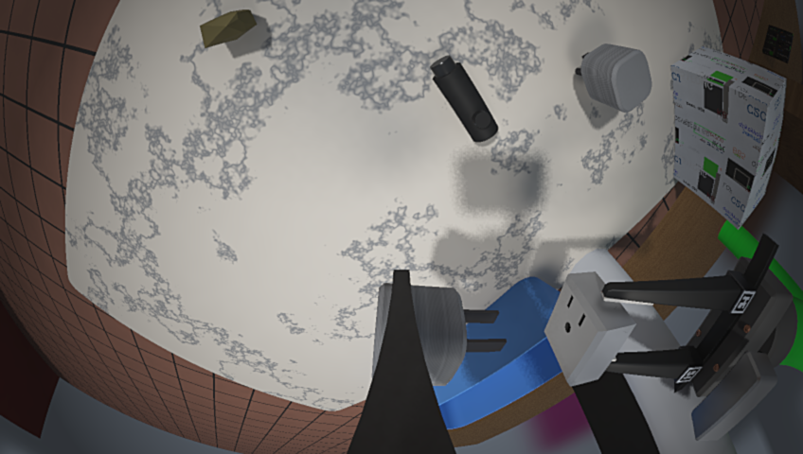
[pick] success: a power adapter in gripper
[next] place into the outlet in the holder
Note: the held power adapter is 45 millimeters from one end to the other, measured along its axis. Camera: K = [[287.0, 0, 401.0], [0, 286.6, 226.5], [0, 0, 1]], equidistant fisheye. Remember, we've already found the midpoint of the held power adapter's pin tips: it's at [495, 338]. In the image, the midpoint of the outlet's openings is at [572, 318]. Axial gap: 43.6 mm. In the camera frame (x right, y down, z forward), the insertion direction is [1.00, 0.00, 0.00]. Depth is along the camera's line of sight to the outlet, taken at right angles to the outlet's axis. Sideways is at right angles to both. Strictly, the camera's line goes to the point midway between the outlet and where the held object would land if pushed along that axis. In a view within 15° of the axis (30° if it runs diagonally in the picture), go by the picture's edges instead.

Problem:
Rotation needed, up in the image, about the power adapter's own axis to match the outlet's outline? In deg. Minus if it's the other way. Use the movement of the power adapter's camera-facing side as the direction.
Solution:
8

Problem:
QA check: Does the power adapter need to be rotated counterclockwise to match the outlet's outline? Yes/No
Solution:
Yes

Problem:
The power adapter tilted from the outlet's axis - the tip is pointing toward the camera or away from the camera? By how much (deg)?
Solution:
away, 5°

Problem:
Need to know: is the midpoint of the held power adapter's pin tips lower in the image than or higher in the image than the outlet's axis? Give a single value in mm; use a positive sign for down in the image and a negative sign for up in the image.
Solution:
4.4

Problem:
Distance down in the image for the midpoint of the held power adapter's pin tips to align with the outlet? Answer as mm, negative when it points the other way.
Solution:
-4.4

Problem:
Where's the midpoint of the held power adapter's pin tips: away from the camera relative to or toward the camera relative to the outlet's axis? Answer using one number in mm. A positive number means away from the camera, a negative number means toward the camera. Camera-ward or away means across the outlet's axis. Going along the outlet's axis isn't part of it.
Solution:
-13.0

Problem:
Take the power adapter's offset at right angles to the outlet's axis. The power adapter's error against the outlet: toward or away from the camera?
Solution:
Toward

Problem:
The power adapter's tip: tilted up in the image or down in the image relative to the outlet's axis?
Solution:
down

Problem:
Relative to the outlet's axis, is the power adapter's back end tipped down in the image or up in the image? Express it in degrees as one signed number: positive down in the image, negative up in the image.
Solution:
-4

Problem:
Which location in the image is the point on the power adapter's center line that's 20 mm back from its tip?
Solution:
[444, 337]

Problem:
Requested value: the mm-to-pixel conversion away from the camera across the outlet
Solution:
1.1
